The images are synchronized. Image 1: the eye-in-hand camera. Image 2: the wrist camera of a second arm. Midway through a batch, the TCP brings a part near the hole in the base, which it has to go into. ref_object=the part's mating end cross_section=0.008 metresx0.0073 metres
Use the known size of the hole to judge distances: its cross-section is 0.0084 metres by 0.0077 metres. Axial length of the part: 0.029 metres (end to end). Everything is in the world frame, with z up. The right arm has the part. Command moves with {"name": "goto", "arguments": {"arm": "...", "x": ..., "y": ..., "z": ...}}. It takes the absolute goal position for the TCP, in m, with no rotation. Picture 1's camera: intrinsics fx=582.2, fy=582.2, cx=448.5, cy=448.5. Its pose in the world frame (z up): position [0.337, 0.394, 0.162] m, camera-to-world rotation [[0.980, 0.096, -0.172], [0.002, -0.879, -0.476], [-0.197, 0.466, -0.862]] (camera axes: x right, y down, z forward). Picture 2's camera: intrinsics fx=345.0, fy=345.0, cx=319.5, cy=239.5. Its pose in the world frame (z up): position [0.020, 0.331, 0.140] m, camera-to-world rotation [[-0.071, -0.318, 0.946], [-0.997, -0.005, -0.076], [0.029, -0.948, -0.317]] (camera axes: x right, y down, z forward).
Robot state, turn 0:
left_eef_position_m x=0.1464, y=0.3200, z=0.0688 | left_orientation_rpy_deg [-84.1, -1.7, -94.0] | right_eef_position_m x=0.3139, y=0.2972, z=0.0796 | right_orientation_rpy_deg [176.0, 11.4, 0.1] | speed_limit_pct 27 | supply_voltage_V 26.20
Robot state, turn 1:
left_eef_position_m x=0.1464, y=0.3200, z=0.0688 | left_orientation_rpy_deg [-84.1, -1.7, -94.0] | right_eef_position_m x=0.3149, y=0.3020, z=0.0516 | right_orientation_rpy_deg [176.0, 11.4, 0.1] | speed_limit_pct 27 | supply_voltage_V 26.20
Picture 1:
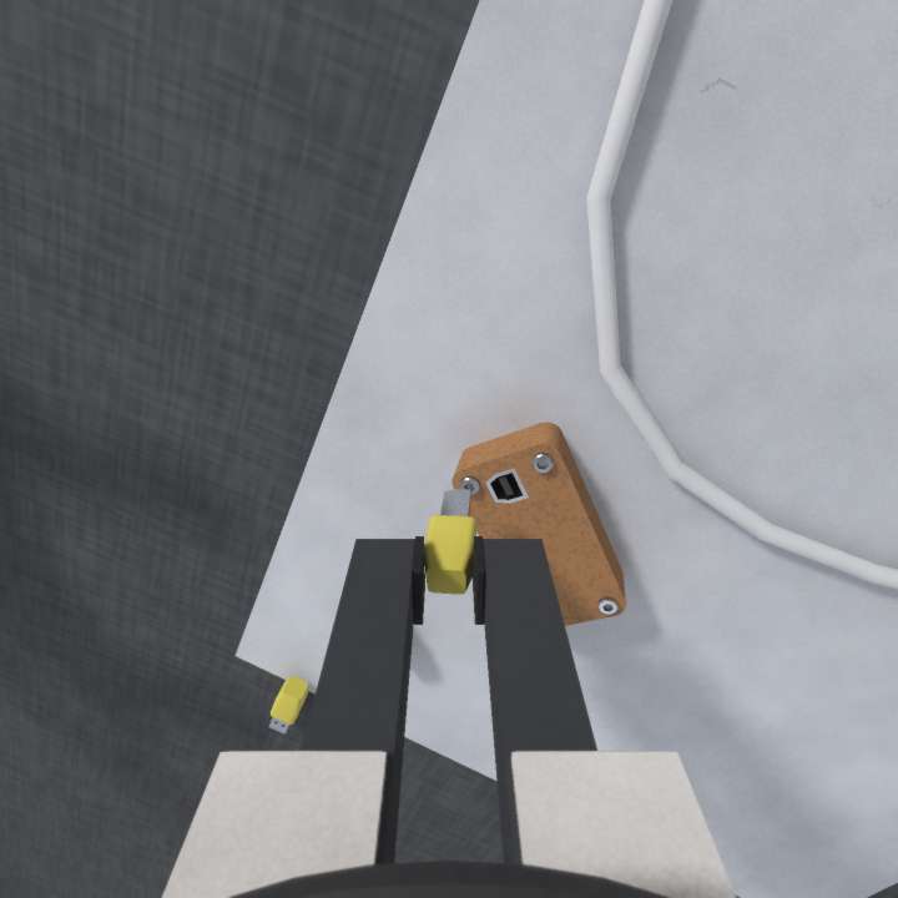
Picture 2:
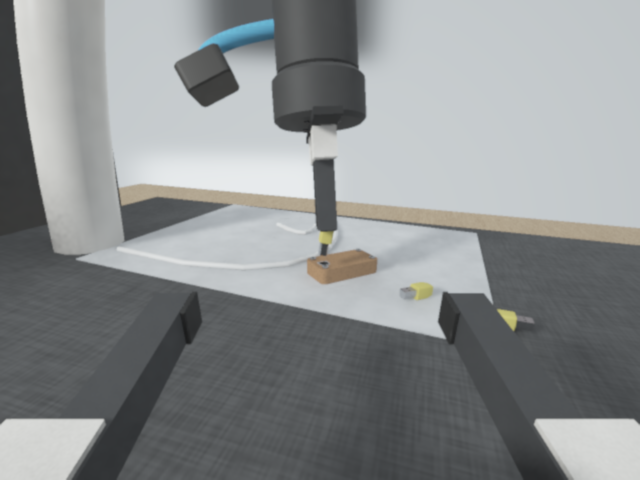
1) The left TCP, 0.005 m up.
{"name": "goto", "arguments": {"arm": "left", "x": 0.1464, "y": 0.3200, "z": 0.0738}}

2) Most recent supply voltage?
26.20 V

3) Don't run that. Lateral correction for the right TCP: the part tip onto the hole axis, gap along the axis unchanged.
{"name": "goto", "arguments": {"arm": "right", "x": 0.3270, "y": 0.2991, "z": 0.0516}}
